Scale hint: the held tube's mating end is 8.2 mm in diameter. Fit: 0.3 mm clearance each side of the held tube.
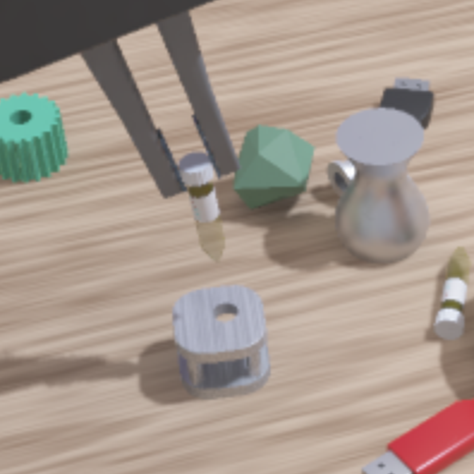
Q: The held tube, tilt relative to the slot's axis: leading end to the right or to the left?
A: Right

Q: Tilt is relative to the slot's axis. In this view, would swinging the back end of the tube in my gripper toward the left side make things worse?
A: Yes

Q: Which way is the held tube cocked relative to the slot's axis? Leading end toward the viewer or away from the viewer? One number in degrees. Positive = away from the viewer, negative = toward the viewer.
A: -2

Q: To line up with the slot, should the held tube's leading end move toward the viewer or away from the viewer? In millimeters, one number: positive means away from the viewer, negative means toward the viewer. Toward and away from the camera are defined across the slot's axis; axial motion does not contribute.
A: 0
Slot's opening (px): [225, 312]
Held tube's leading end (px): [216, 260]
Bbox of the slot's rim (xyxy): [212, 302, 238, 321]
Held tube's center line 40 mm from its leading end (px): [195, 166]
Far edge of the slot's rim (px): [224, 303]
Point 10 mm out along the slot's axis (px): [222, 291]
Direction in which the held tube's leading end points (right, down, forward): [0.10, 0.70, 0.71]
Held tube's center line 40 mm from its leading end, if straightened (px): [205, 167]
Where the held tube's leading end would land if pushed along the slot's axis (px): [223, 311]
